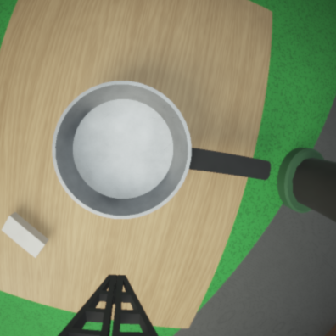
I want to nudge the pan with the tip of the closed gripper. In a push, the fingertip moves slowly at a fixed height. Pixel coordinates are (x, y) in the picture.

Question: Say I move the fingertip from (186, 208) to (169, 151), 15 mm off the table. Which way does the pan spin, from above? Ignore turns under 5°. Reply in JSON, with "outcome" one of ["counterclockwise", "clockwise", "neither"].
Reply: {"outcome": "counterclockwise"}
